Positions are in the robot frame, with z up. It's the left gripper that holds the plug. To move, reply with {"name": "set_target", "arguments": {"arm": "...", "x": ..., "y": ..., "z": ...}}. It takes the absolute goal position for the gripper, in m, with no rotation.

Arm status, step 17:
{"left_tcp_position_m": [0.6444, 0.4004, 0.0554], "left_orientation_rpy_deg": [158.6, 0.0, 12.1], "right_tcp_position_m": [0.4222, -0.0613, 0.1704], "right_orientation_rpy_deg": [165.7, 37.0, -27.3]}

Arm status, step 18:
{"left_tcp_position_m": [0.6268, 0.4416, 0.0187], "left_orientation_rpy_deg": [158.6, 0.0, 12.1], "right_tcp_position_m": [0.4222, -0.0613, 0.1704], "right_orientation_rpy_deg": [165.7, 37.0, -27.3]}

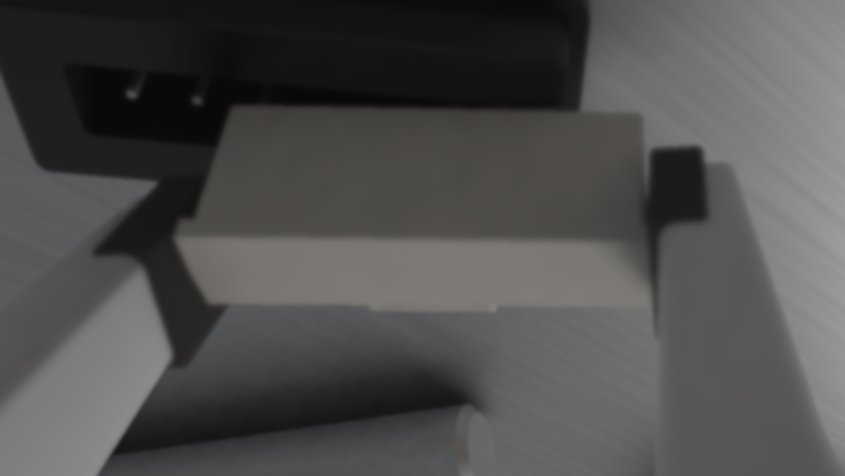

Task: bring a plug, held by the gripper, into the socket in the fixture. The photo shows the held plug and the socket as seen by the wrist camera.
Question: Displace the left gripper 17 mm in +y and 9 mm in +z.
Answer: {"name": "set_target", "arguments": {"arm": "left", "x": 0.6268, "y": 0.4586, "z": 0.0277}}
